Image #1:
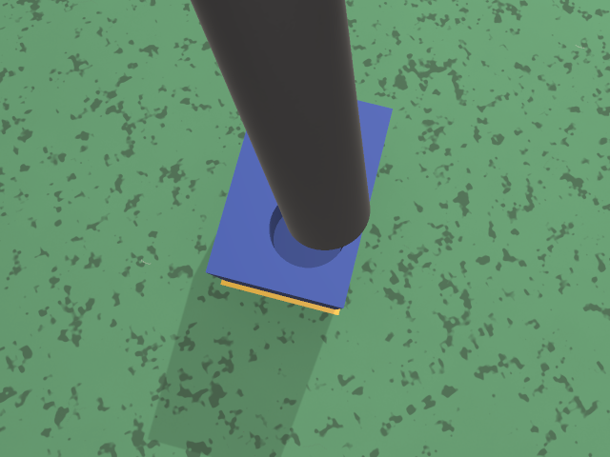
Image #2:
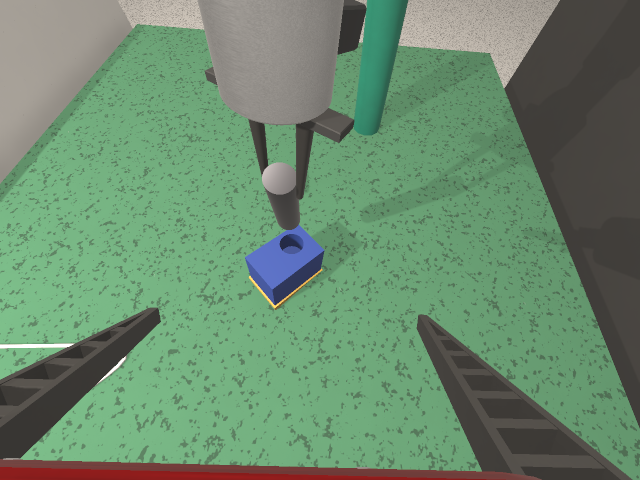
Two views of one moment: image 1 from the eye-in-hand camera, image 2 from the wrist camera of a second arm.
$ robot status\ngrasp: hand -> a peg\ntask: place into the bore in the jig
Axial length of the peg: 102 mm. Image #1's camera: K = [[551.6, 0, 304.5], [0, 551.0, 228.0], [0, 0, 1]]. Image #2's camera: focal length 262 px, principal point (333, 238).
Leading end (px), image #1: (327, 211)
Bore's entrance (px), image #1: (308, 228)
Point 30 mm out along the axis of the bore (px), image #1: (309, 214)
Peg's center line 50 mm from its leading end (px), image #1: (297, 100)
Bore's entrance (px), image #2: (291, 243)
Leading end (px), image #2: (288, 219)
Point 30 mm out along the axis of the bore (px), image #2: (291, 229)
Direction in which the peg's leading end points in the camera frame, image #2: [-0.10, 0.22, 0.97]
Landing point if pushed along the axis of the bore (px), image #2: (289, 240)
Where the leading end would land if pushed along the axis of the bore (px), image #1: (322, 233)

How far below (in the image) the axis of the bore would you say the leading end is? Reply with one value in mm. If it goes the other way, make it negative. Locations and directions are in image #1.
1.7

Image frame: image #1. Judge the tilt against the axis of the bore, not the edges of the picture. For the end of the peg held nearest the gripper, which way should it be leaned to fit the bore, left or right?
right

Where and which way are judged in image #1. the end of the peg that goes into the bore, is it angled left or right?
right

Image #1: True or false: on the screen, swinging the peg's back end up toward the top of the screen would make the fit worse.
True

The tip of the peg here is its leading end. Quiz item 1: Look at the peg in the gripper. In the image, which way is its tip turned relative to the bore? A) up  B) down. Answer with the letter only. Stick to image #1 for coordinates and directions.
B

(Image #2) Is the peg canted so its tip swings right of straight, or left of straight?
Right

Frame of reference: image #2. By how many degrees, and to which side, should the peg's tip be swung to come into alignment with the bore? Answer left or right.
3 degrees, left

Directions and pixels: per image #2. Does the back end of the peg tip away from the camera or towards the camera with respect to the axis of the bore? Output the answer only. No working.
Towards

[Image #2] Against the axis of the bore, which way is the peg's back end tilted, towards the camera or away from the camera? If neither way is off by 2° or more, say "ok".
Towards
